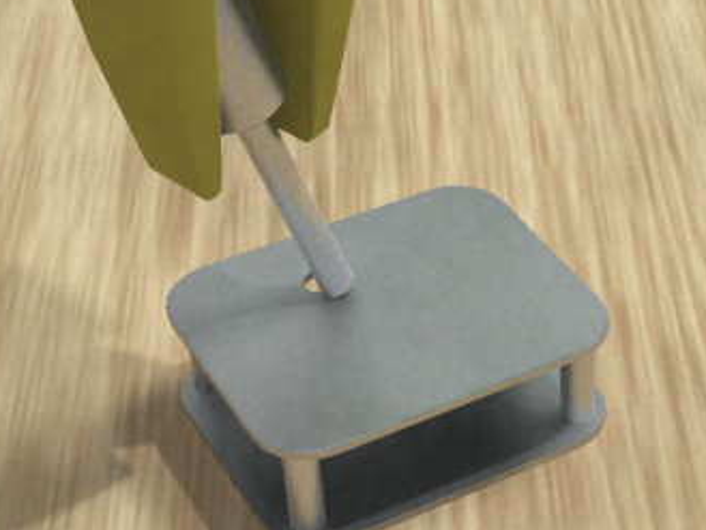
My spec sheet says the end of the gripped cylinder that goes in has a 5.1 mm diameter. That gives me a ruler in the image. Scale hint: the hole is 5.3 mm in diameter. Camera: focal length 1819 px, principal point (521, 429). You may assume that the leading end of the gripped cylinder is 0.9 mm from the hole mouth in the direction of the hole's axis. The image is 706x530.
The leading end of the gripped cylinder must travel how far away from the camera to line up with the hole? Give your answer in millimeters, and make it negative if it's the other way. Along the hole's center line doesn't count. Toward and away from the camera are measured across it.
2.5
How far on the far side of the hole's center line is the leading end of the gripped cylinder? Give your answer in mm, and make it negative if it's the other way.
-2.5
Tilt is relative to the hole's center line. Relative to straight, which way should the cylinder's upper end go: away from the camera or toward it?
Its upper end should go away from the camera.
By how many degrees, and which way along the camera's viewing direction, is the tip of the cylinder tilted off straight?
2° away from the camera
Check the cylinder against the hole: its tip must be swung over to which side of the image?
Left
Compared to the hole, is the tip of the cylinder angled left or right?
Right.
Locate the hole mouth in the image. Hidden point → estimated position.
(321, 279)
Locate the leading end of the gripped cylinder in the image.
(337, 284)
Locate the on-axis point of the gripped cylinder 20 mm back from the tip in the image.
(283, 180)
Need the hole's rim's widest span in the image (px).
37
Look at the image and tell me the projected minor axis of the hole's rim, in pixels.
23
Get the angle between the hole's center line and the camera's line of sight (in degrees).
52
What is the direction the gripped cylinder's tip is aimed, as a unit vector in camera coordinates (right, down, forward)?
[0.30, 0.64, 0.71]
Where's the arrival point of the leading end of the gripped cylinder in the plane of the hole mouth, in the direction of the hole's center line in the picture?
(338, 289)
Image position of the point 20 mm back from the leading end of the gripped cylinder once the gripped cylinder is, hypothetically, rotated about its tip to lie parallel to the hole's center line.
(327, 168)
